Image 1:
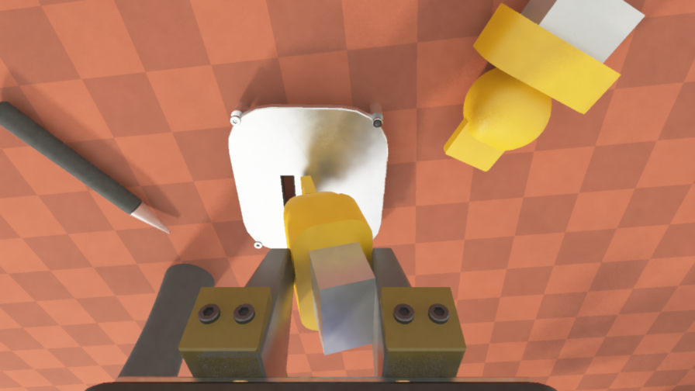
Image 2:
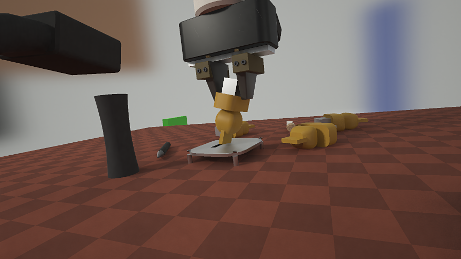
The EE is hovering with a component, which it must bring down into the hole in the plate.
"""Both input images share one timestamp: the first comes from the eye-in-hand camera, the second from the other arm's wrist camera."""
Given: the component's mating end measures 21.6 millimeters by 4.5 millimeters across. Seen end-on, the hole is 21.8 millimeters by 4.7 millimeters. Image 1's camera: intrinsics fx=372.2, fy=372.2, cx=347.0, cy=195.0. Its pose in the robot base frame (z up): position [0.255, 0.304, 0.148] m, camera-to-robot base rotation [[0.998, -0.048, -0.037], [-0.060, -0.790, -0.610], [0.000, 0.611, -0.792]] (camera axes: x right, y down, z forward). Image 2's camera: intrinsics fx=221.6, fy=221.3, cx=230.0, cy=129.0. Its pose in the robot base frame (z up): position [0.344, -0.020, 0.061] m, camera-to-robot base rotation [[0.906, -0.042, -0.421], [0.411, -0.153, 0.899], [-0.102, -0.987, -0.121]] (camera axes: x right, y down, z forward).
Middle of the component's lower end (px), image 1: (306, 195)
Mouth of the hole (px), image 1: (289, 196)
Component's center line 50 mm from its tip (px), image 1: (331, 269)
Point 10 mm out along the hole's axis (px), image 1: (286, 210)
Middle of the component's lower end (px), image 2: (225, 143)
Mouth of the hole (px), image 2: (218, 145)
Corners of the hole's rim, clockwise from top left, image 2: (211, 147), (221, 143), (224, 143), (214, 147)
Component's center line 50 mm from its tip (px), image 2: (233, 99)
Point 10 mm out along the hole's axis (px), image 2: (217, 136)
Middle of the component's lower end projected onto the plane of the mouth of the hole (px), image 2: (225, 144)
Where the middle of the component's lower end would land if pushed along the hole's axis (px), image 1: (306, 193)

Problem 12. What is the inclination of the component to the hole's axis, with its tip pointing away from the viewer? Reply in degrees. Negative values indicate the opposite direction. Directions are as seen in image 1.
9

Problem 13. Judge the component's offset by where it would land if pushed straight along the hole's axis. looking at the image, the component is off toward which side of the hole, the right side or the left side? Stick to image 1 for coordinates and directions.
the right side

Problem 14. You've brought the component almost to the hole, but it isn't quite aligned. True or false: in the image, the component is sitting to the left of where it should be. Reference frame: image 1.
False

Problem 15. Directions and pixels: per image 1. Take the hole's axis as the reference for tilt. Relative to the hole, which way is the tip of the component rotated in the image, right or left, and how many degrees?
Left, 14 degrees

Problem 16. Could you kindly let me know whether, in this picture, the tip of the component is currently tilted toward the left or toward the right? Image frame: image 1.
The tip is tilted toward the left.

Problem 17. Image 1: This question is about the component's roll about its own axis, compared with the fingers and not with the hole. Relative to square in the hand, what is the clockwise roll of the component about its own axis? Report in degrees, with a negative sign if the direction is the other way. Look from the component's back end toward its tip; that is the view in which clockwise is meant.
-1

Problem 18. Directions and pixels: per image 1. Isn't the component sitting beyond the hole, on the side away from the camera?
No

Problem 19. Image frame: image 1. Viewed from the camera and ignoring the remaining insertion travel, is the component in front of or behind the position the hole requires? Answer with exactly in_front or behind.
in_front

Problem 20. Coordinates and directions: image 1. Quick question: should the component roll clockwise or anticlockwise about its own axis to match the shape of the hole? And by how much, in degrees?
Clockwise, 1°

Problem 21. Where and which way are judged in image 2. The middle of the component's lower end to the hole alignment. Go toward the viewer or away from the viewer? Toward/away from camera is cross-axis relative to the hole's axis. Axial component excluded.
Away

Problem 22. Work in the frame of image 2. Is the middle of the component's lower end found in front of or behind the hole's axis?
In front
